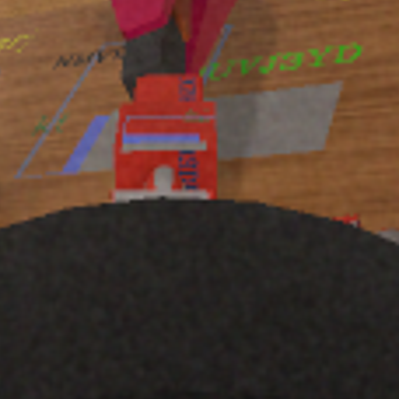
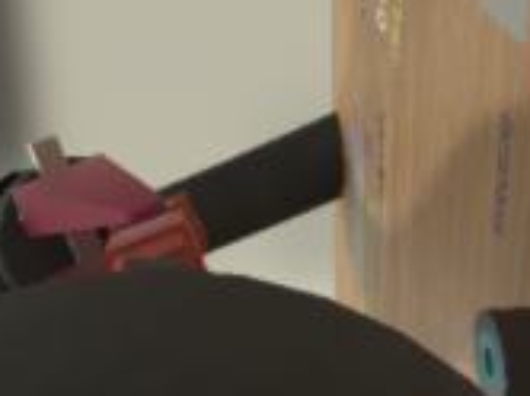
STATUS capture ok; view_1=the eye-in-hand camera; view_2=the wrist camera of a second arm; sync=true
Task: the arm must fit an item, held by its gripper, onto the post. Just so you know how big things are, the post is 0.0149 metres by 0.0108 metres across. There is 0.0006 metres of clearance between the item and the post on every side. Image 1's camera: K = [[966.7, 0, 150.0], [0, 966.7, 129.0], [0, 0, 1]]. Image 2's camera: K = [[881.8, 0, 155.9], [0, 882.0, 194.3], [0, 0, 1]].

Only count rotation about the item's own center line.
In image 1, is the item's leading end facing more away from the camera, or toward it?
away

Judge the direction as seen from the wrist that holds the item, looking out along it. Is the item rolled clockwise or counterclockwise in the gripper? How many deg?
0°

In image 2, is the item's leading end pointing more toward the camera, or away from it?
toward
